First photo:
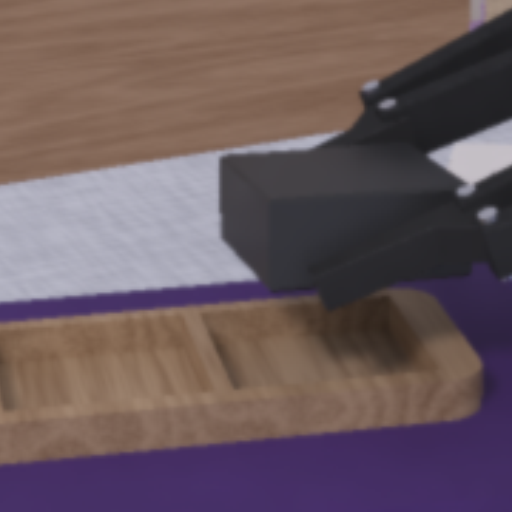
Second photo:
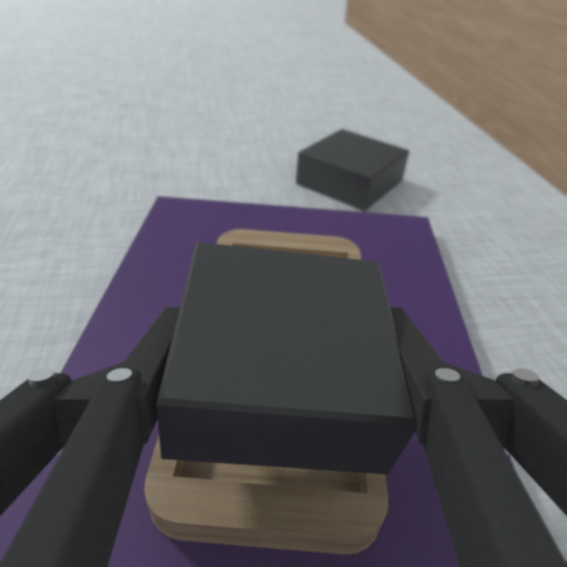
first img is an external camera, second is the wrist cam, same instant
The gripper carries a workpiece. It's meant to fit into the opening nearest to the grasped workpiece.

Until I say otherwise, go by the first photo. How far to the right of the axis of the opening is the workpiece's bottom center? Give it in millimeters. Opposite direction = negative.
6.9

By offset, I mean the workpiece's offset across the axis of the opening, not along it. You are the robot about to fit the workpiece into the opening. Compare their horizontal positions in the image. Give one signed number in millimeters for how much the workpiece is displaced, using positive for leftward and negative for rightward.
-6.9 mm

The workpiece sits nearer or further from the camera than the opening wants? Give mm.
Further, 1.3 mm.

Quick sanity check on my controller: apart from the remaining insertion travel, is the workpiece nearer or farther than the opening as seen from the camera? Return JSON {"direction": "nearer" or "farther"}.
{"direction": "farther"}

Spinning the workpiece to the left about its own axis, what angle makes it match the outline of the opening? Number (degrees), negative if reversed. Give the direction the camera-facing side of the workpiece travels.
3

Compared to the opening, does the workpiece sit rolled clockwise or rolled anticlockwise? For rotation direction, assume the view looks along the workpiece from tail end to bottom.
Anticlockwise

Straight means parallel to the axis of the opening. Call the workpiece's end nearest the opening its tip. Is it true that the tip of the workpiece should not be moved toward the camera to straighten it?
Yes

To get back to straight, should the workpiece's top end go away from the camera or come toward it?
Toward

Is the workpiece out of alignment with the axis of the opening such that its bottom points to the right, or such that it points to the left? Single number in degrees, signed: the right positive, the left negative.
0
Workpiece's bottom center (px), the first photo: [342, 258]
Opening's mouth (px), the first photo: [315, 340]
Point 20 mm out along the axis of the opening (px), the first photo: [314, 266]
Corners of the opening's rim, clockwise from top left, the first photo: [198, 312], [389, 295], [439, 370], [233, 389]
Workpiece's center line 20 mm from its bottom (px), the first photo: [342, 180]
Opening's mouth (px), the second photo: [277, 402]
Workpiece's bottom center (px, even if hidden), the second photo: [278, 376]
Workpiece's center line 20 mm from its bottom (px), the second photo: [288, 325]
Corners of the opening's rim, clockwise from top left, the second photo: [209, 334], [355, 346], [367, 493], [172, 476]
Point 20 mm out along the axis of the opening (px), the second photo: [280, 360]
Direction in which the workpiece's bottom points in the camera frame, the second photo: [-0.14, 0.74, 0.66]
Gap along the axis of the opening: 21.7 mm
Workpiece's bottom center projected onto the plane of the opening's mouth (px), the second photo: [274, 422]
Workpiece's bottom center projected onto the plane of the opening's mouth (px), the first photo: [342, 338]
